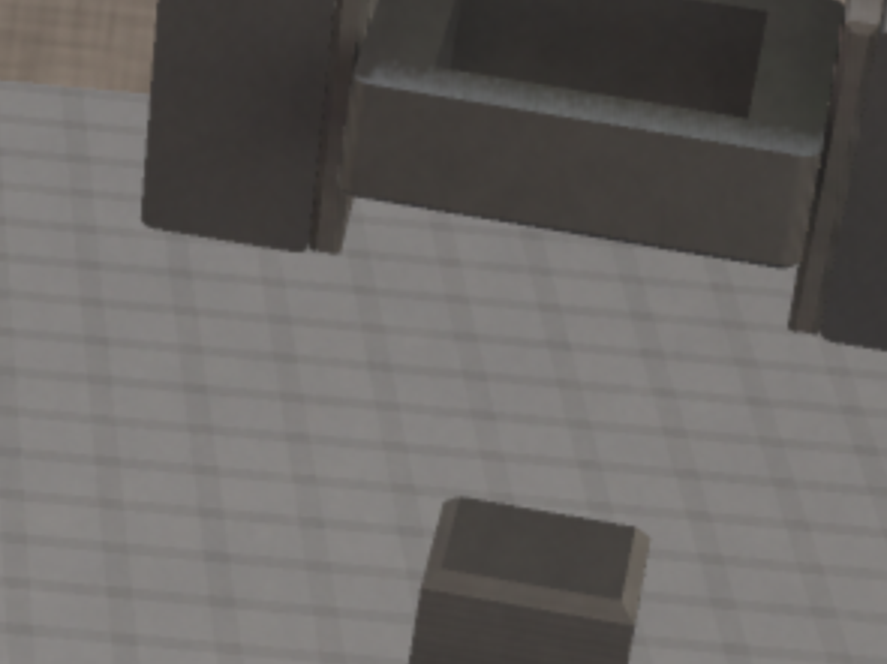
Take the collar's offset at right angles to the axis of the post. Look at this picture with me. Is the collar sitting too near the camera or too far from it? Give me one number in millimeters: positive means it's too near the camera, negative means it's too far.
+1 mm

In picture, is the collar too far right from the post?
No
